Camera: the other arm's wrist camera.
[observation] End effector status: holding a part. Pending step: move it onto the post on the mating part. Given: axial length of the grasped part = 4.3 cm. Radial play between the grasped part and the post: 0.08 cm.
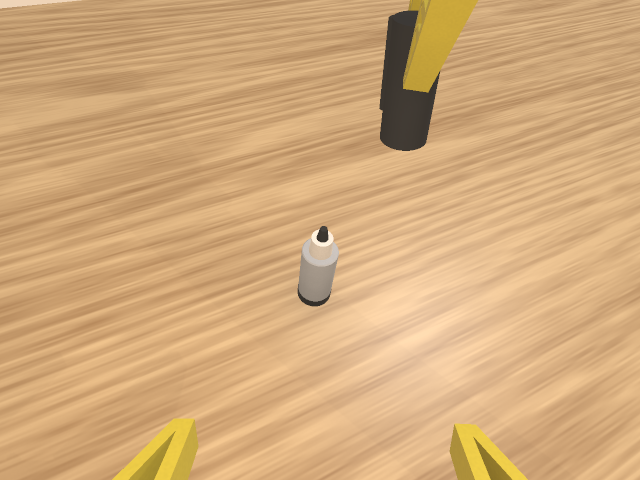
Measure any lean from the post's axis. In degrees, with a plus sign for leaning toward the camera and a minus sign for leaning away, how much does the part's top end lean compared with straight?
-7°

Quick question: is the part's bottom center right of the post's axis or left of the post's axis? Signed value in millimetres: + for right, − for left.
25

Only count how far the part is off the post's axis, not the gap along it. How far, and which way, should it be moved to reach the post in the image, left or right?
25 mm left

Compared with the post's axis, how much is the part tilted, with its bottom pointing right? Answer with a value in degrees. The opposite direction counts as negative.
7

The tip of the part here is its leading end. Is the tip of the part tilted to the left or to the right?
The tip is tilted to the right.

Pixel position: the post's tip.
(323, 228)

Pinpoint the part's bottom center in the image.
(402, 138)

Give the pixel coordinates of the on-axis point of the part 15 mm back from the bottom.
(408, 102)

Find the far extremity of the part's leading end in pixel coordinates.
(404, 127)

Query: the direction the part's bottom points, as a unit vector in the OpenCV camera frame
[0.00, 0.72, 0.69]

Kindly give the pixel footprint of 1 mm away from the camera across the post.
1.6

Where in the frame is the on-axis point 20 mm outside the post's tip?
(328, 201)

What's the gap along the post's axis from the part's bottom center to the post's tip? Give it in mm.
60 mm

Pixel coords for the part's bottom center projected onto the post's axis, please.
(339, 130)

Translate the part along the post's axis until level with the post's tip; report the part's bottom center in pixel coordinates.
(373, 234)
